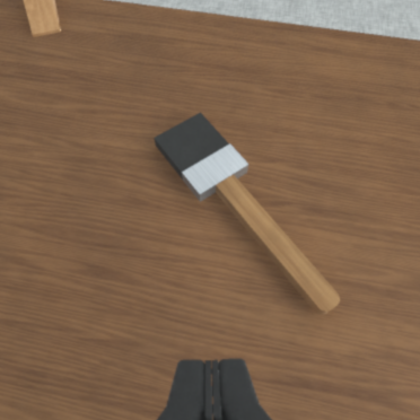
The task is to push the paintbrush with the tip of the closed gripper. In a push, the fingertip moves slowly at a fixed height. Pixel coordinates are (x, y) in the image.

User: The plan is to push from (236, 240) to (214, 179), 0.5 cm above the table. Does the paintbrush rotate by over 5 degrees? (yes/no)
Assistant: no
